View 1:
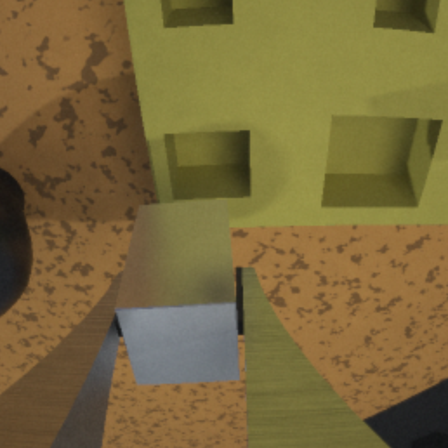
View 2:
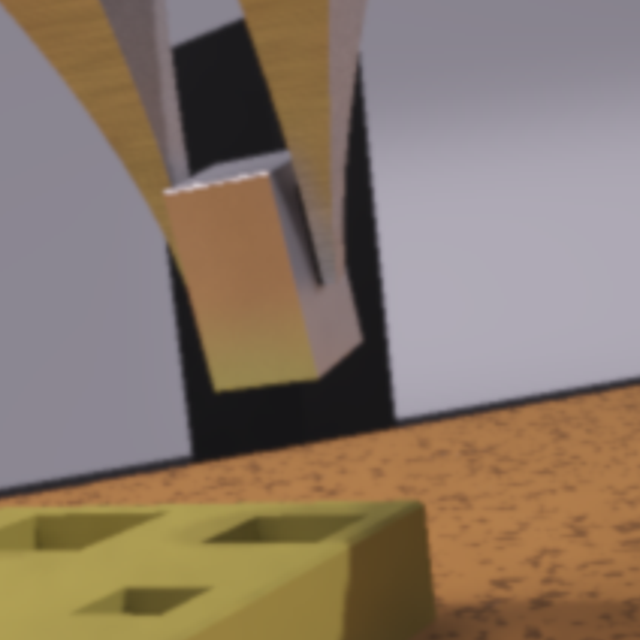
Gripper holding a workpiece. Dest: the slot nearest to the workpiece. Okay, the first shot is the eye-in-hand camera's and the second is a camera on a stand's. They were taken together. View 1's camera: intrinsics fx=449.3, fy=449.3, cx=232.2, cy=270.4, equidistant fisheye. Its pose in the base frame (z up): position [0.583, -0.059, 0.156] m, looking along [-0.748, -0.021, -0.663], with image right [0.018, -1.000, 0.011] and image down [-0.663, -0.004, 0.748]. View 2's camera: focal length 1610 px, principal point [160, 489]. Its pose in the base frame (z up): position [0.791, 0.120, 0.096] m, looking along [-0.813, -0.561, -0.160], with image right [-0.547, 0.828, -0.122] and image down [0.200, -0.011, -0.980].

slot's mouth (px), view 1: [209, 166]
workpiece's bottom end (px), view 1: [186, 238]
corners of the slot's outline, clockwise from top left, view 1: [163, 134], [250, 130], [250, 197], [173, 200]
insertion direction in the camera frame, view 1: [-0.01, -0.75, 0.66]
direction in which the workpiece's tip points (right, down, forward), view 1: [-0.05, -0.60, 0.80]
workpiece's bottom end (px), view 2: [289, 366]
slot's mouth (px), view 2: [285, 528]
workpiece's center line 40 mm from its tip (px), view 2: [243, 182]
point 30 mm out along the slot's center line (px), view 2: [269, 392]
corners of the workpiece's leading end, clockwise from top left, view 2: [215, 391], [263, 354], [362, 341], [318, 379]
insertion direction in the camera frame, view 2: [0.12, 0.98, 0.16]
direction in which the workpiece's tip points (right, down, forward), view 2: [0.26, 0.92, 0.30]
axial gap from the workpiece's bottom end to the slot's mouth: 35.4 mm
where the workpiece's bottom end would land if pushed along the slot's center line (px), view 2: [307, 528]
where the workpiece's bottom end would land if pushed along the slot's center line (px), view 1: [193, 167]

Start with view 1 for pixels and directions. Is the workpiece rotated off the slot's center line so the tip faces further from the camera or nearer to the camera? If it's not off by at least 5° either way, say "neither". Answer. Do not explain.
further

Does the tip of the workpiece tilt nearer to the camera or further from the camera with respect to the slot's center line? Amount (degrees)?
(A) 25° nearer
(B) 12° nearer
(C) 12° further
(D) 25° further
C

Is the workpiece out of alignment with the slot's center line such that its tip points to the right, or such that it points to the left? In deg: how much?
left, 1°

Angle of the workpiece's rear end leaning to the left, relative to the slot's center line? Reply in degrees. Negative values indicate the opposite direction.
-1

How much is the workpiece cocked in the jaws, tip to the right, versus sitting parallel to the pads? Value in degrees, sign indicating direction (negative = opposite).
-3

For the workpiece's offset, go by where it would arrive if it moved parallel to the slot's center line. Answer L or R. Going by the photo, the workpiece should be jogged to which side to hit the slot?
R

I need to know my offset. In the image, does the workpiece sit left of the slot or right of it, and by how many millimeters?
Left of it, 5.4 mm

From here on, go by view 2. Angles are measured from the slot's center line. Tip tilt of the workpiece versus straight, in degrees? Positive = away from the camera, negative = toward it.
+9°

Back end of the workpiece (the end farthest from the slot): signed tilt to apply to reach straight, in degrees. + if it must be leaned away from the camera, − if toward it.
9°
